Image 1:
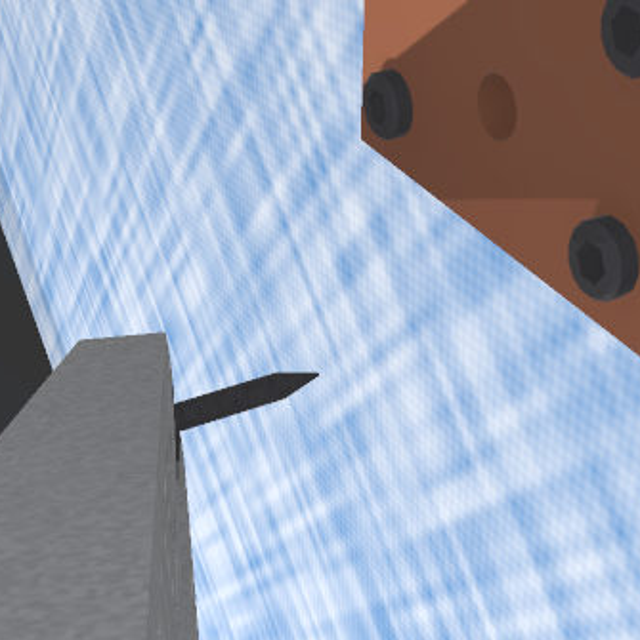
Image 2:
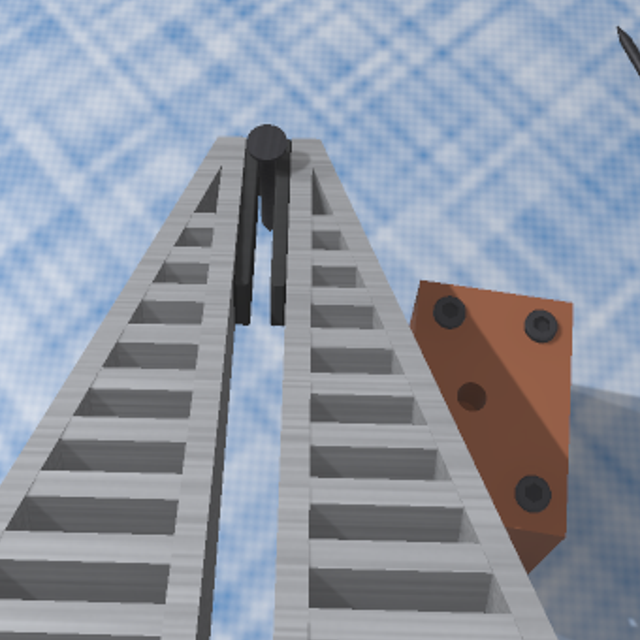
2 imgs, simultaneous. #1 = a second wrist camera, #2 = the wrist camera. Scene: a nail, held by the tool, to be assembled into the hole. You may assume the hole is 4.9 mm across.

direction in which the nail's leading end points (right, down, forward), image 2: [0.00, 0.53, 0.85]
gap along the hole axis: 1.9 mm
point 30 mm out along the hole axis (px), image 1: [106, 206]
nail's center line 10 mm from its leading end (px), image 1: [230, 401]
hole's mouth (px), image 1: [496, 107]
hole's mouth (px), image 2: [471, 396]
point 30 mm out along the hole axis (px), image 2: [500, 332]
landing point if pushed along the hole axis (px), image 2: [270, 235]

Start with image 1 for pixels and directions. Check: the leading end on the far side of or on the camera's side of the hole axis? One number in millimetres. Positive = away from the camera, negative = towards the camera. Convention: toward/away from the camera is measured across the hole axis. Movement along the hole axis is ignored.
+41.1

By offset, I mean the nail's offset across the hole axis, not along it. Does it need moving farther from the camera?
No.
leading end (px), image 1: [318, 374]
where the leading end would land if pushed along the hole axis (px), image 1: [334, 368]
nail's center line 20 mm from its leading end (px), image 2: [268, 177]
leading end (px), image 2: [269, 230]

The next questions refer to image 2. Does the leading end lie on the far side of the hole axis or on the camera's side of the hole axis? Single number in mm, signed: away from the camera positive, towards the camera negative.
+22.8

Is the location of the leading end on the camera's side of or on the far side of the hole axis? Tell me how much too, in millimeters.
22.8 mm to the far side

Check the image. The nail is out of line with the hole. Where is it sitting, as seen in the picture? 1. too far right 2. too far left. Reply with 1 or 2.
2

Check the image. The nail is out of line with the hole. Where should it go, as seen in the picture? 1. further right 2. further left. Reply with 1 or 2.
1

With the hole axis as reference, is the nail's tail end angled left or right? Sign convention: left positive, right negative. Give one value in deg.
0
